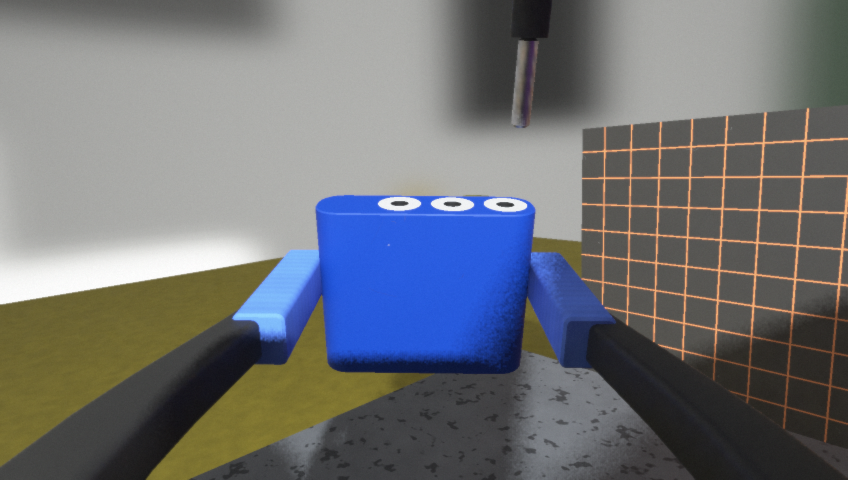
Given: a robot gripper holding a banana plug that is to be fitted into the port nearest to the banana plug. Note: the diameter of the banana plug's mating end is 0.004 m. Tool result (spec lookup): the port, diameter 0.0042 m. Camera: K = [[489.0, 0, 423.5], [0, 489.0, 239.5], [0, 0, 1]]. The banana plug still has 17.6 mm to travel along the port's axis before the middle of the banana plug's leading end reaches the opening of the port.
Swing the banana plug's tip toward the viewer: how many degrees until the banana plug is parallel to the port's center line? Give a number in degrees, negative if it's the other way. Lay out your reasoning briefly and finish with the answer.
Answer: If it were straight, the banana plug would be seen about 81° from end-on
It's seen about 79° from end-on
Its back end leans 81 - 79 = 2° toward the viewer, so its tip points away from the viewer
=> +2
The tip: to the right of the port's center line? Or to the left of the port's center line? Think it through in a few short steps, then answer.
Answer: Tip at (520, 126), port at (505, 204)
Gap along the axis ≈ 17.6 mm
Pushed straight in, it lands at (513, 203)
Its miss has a component of 8.3 px to the right
Scale that way ≈ 4.39 px/mm
Offset = 8.3 / 4.39 = 1.9 mm
=> Right
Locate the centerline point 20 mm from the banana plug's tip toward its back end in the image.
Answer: (529, 26)
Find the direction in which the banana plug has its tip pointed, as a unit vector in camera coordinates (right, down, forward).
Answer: [-0.02, 0.91, 0.42]
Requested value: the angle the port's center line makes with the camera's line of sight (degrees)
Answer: 72 deg
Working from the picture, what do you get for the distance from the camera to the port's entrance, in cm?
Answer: 11.4 cm
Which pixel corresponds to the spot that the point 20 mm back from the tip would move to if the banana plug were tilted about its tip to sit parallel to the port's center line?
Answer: (528, 26)
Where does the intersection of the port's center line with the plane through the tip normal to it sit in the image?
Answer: (511, 127)
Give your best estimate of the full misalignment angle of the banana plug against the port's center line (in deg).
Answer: 2 deg
